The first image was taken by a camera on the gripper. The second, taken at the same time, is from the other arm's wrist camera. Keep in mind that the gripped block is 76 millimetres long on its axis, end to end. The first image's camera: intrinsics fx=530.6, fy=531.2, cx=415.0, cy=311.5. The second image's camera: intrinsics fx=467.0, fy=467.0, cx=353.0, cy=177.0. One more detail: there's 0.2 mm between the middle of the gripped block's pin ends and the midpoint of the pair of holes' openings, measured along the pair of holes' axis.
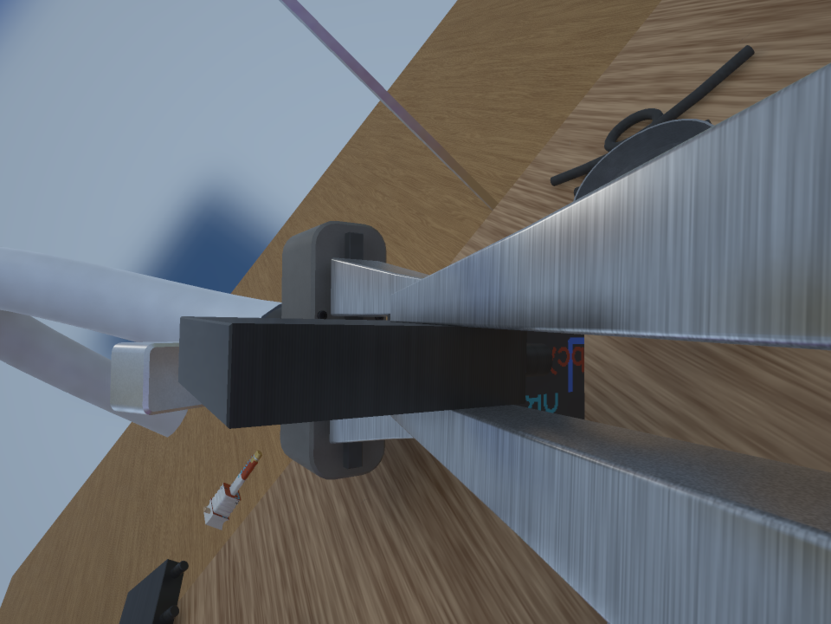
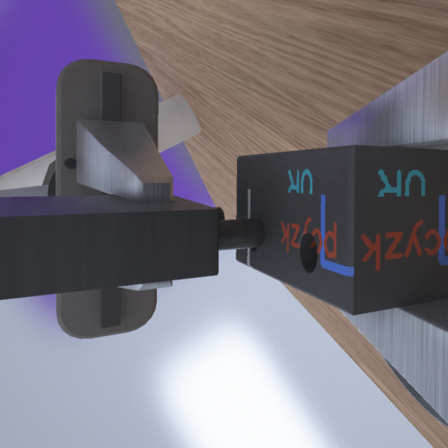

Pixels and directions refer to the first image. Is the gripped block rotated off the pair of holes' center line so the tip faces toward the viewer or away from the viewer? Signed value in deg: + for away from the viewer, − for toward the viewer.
0
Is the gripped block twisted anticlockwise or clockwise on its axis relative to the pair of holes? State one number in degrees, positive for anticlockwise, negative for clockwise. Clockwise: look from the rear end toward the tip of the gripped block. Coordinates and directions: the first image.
-2
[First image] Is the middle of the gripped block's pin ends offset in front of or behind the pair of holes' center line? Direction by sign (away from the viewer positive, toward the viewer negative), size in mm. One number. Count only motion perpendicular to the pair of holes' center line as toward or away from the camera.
-28
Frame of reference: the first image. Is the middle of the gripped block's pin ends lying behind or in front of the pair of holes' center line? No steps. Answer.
In front
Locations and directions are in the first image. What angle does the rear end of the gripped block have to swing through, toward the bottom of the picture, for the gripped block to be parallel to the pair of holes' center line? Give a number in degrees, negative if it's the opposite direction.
0
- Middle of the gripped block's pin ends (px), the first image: (496, 354)
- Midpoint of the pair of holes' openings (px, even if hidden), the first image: (438, 343)
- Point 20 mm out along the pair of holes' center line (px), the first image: (382, 344)
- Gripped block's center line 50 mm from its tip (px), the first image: (321, 357)
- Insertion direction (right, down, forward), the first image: [0.85, 0.02, 0.52]
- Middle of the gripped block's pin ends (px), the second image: (238, 225)
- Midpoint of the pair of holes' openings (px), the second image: (276, 243)
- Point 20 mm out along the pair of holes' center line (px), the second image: (197, 248)
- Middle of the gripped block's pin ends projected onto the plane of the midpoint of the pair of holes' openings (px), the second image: (239, 224)
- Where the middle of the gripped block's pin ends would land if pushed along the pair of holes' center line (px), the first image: (496, 354)
